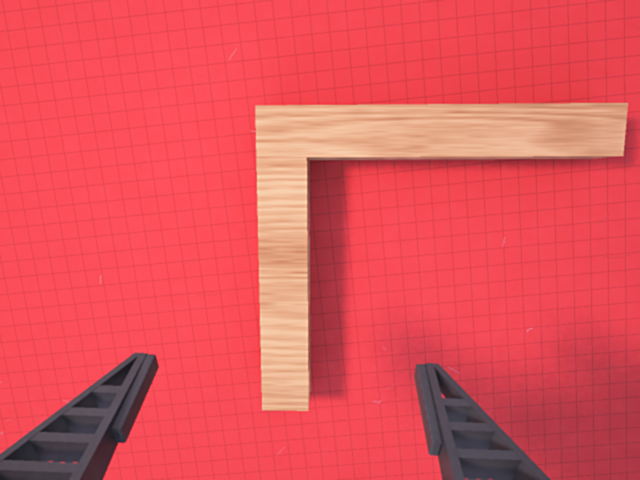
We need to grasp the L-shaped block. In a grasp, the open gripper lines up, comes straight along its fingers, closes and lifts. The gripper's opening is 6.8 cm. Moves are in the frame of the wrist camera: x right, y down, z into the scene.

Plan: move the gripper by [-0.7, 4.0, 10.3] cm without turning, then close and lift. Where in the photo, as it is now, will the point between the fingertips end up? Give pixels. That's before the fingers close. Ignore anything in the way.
[287, 384]

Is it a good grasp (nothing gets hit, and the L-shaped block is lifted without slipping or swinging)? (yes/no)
yes
